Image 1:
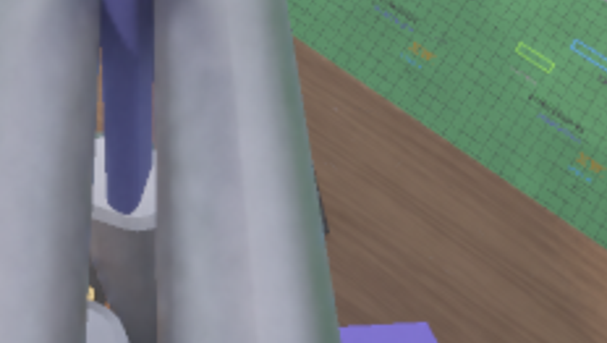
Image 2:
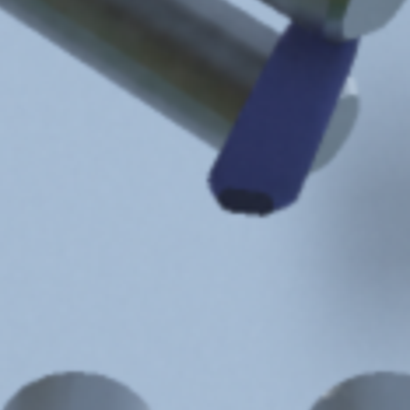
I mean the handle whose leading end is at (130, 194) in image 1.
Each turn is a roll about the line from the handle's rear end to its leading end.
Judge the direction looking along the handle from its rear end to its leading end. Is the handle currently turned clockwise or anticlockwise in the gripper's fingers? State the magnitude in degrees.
17° clockwise
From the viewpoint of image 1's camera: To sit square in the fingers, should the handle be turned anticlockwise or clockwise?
anticlockwise
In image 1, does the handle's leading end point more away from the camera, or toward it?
away
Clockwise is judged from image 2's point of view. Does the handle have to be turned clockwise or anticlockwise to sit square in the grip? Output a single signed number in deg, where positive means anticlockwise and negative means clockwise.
-17
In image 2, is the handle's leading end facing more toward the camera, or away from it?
toward
